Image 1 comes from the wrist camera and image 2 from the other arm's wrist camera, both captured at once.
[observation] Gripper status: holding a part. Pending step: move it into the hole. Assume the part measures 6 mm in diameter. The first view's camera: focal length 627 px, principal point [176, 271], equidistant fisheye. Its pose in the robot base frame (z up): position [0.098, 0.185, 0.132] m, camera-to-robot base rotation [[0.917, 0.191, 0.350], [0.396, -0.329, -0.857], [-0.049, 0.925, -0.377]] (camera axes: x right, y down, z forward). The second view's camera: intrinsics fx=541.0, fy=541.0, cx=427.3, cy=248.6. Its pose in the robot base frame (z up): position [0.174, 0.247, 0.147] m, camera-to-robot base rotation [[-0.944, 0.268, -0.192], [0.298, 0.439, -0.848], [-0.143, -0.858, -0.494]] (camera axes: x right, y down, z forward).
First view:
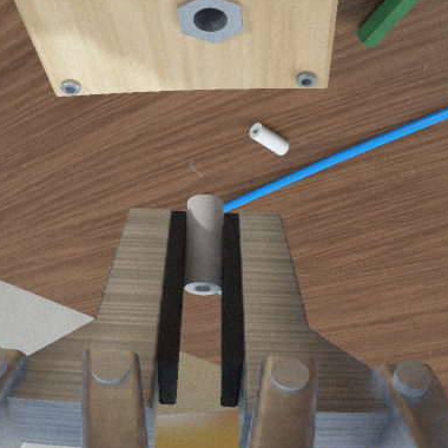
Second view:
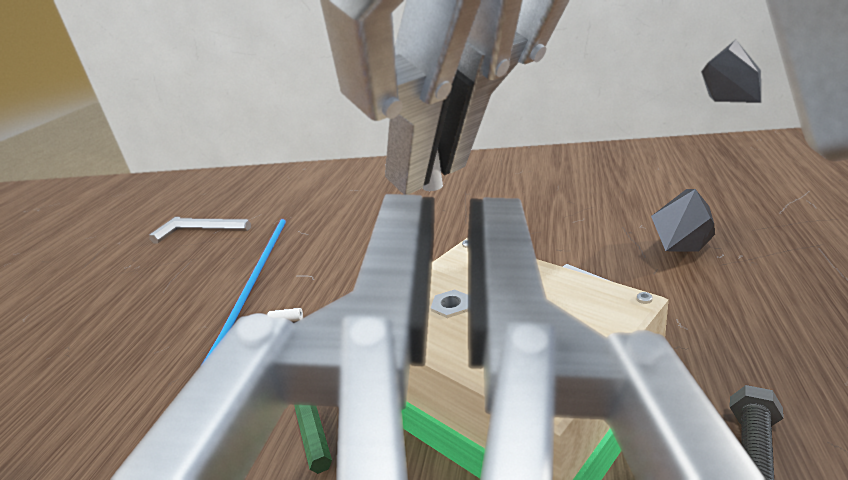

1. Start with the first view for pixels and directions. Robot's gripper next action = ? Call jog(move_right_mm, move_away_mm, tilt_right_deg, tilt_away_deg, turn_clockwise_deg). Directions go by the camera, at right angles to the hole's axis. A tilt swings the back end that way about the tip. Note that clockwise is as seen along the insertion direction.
jog(0.0, -0.2, 0, 0, 0)
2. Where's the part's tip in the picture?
[205, 203]
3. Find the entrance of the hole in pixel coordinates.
[210, 20]
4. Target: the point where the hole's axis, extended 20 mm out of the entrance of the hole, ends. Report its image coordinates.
[208, 95]
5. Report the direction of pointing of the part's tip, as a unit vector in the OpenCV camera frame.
[0.05, -0.92, 0.38]
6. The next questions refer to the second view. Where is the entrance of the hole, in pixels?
[450, 301]
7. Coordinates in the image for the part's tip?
[432, 186]
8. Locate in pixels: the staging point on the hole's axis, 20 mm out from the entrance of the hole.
[443, 251]
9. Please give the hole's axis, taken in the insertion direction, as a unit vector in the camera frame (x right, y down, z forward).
[0.14, 0.86, 0.49]
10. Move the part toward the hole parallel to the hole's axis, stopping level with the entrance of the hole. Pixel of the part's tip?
[450, 301]
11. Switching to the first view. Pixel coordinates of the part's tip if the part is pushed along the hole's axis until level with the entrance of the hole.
[210, 20]
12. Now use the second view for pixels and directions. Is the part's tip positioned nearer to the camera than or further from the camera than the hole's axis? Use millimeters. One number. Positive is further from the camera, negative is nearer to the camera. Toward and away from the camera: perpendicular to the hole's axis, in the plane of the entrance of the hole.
+0.1
